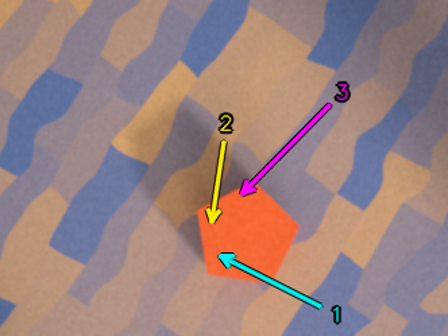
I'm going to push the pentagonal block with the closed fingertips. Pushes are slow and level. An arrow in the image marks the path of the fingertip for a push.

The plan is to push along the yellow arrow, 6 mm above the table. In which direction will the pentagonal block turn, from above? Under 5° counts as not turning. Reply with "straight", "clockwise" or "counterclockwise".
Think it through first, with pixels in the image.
The push goes from (223, 142) to (211, 221).
In the image, it goes mostly down.
The center of mass is at (243, 233).
The push's line passes left of the center of mass.
Pushing down, left of the center of mass, turns it counterclockwise.
Answer: counterclockwise
